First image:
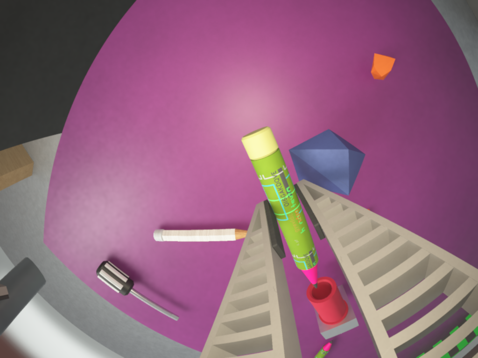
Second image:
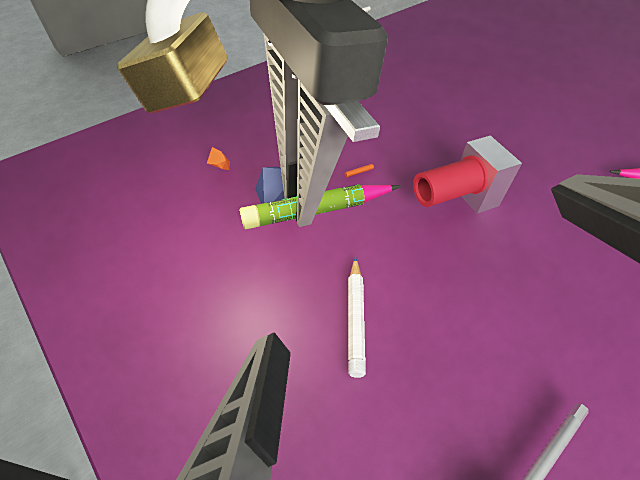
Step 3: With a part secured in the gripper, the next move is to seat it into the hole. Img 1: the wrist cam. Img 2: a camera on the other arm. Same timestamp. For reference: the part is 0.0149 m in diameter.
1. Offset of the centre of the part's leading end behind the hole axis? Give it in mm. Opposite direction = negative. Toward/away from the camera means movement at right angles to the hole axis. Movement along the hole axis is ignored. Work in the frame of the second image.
-10.2
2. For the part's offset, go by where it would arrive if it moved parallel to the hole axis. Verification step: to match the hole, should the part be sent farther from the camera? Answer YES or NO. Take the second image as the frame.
YES
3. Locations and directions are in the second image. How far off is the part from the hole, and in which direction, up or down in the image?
8.1 mm up
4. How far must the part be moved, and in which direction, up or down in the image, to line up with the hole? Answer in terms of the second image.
8.1 mm down
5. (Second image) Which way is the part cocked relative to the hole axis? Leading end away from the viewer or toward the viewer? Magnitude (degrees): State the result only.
Toward, 4.7°
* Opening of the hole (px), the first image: (321, 289)
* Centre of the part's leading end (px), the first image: (316, 287)
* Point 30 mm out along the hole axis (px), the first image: (310, 270)
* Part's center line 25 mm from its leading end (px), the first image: (309, 266)
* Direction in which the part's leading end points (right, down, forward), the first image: [0.42, 0.87, 0.27]
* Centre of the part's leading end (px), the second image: (400, 186)
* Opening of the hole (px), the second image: (423, 190)
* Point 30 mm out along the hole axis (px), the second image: (389, 200)
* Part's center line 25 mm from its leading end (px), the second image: (368, 192)
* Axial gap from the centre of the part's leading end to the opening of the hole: 23.3 mm
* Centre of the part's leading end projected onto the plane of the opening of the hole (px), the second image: (427, 177)
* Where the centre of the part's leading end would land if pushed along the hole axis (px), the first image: (324, 301)
